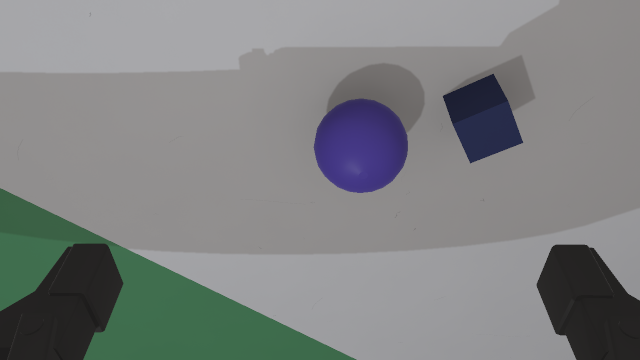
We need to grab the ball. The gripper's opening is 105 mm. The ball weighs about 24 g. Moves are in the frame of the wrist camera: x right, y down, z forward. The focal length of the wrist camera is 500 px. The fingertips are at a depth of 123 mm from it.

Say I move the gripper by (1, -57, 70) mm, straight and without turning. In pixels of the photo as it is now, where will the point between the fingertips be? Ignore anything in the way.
(328, 85)

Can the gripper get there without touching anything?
Yes
